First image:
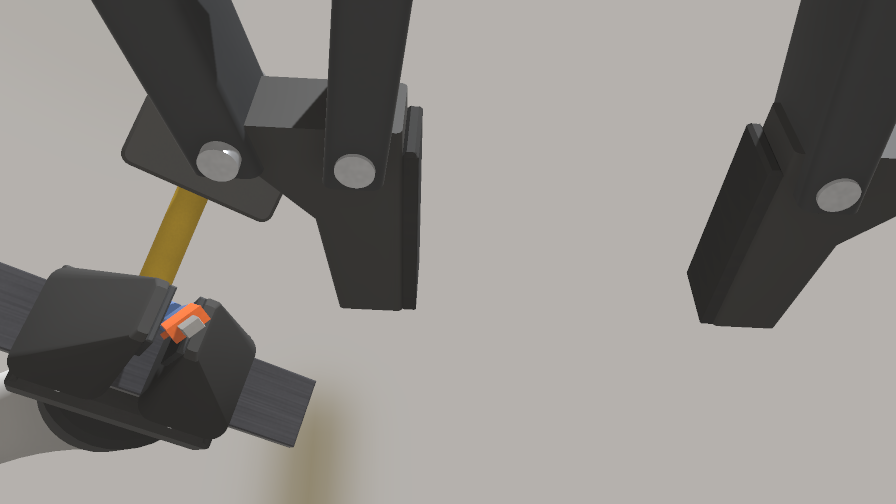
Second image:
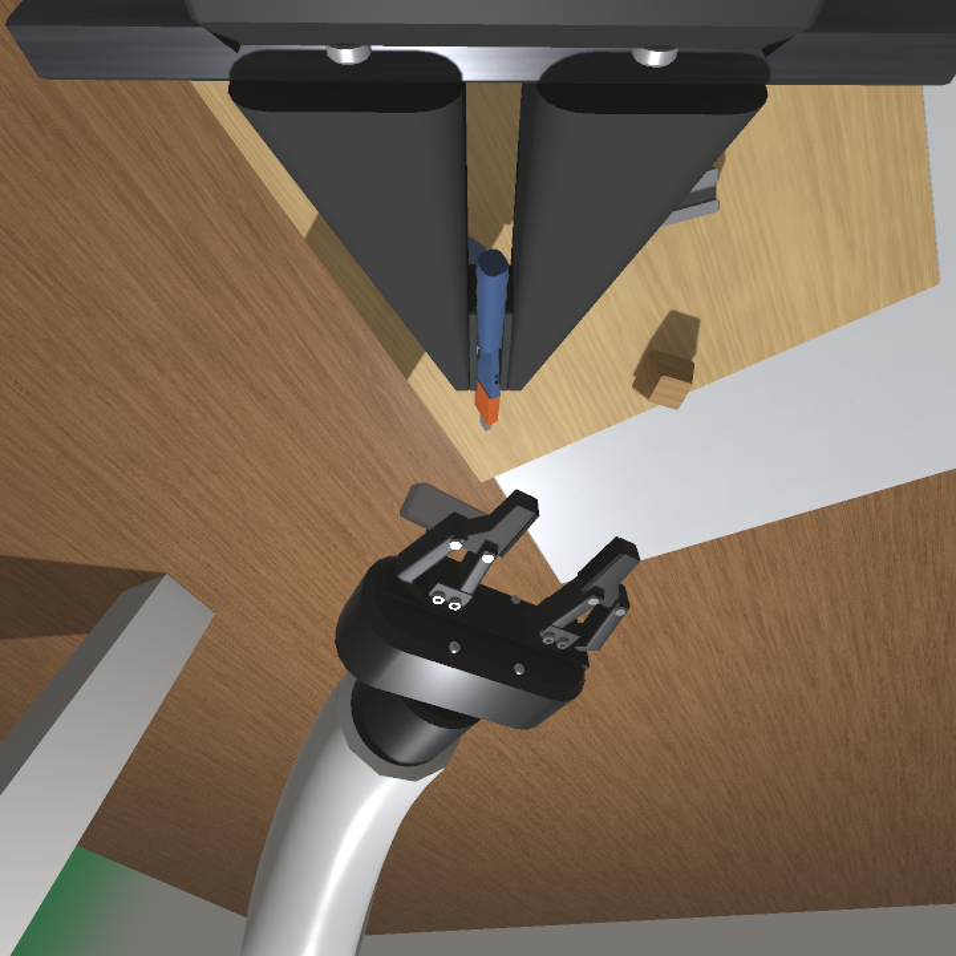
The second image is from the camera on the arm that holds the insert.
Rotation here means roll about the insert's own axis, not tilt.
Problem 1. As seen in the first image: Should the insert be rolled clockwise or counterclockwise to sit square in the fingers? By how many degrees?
counterclockwise, 30°
